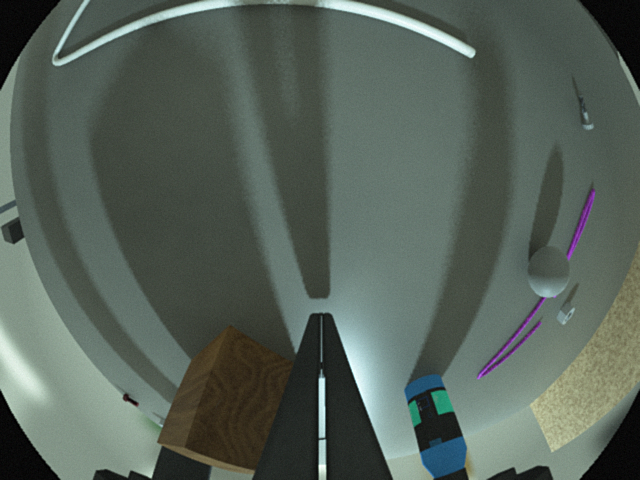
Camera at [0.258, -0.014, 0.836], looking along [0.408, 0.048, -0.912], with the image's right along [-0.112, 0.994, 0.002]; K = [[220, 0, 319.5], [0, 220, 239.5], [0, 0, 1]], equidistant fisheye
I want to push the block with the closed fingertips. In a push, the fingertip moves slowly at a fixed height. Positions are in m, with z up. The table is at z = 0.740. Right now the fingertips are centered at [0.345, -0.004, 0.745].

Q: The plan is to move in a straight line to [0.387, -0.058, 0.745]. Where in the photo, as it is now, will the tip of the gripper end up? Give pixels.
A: [236, 347]

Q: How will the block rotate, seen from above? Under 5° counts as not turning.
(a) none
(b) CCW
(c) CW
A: b

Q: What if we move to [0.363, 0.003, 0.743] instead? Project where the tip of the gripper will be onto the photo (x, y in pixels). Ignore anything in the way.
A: [328, 334]
